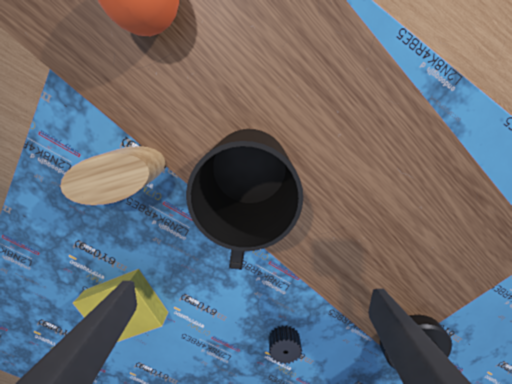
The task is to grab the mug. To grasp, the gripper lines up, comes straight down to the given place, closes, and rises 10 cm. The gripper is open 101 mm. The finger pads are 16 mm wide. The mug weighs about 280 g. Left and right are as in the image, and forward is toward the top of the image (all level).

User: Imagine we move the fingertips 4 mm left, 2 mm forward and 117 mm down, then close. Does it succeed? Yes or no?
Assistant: Yes
